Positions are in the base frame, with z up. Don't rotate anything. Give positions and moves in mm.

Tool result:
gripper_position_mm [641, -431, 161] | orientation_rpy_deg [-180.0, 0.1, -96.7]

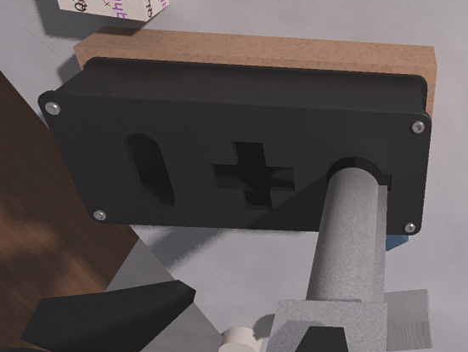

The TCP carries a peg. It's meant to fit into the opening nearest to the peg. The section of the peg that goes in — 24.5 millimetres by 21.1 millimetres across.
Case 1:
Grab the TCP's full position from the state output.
[641, -431, 161]
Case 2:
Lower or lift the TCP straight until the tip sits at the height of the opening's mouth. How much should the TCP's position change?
[0, 0, -5]
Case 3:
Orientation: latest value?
[-180.0, 0.1, -96.7]
